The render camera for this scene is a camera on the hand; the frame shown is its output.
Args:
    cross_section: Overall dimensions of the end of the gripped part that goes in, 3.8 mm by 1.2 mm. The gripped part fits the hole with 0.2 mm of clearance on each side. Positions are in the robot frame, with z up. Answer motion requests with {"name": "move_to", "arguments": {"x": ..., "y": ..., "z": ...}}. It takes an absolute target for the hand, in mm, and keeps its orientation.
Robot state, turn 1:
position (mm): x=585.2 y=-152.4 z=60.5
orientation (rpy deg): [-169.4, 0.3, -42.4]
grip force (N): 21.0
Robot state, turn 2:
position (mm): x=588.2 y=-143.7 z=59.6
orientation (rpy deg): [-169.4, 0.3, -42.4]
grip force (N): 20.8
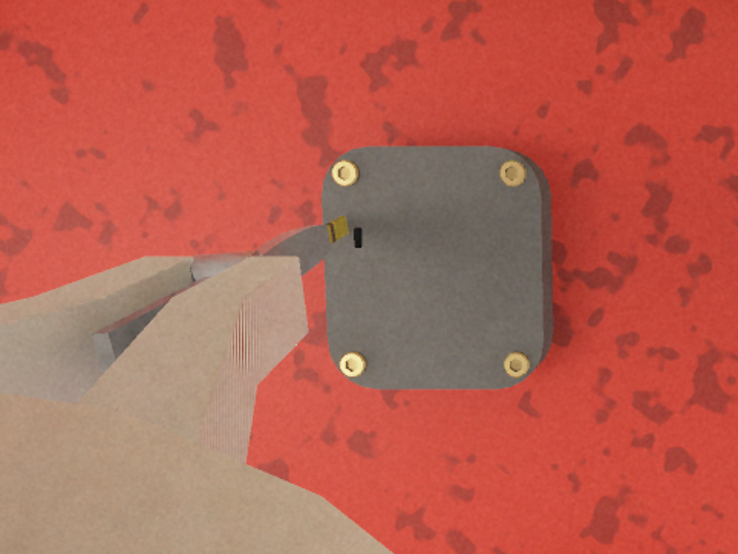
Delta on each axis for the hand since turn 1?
x=3.0 y=8.7 z=-0.9

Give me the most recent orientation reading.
[-169.4, 0.3, -42.4]

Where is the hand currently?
x=588.2 y=-143.7 z=59.6

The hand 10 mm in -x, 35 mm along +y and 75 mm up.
{"name": "move_to", "arguments": {"x": 578.2, "y": -108.7, "z": 134.6}}
